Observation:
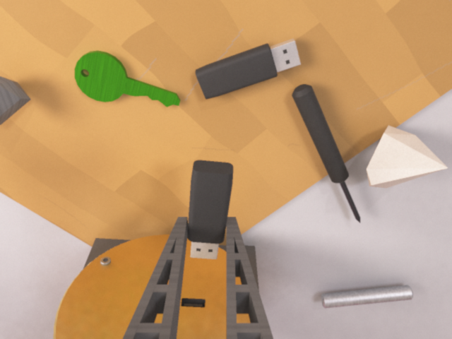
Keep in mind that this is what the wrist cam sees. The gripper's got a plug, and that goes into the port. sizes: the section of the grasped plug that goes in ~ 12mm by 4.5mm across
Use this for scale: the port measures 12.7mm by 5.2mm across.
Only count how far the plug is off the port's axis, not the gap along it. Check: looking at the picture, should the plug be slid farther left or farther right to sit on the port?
Farther left
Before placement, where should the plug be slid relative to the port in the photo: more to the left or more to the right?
It should be slid more to the left.
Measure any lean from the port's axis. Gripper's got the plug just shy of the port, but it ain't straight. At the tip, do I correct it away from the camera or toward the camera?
Toward
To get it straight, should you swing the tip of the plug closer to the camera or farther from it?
closer
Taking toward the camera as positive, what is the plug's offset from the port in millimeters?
4 mm
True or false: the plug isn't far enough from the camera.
True
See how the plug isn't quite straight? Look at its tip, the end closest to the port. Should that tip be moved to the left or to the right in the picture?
Right
